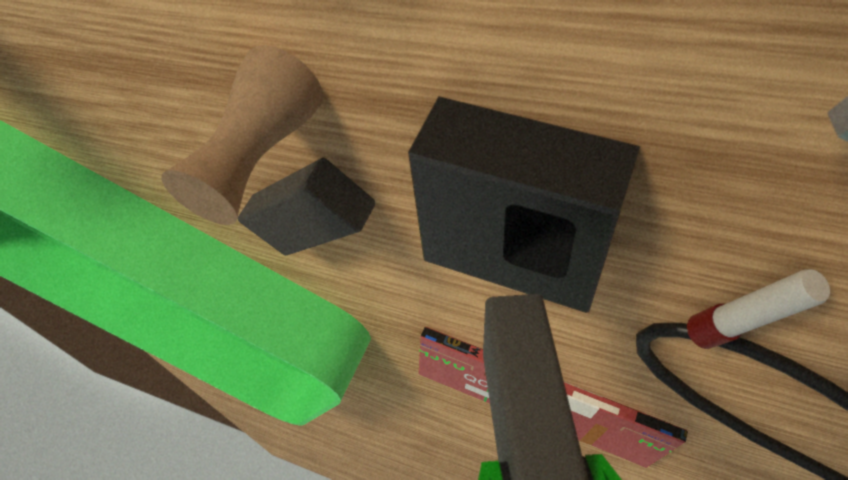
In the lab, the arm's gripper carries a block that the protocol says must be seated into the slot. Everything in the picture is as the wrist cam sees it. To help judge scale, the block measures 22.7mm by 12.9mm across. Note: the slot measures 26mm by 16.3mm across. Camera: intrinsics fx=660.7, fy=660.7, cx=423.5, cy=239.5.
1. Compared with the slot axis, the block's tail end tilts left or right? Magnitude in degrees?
24.1 degrees right
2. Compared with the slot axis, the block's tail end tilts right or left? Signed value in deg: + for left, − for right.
-24.1
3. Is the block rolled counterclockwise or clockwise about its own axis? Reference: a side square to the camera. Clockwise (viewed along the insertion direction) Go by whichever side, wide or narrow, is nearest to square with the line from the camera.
Clockwise
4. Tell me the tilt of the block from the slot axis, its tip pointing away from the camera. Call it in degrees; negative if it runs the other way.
18.5
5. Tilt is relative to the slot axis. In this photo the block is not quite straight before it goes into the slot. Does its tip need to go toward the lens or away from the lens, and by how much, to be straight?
Toward the lens, 18.5°
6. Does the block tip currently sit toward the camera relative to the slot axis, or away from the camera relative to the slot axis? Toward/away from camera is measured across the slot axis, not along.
Away
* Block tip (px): (511, 326)
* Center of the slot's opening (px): (537, 243)
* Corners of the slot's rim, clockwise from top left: (505, 201), (578, 222), (565, 281), (502, 261)
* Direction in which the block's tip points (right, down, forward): [-0.05, -0.68, 0.73]
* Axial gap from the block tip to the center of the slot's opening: 18 mm
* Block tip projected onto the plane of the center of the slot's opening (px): (534, 264)
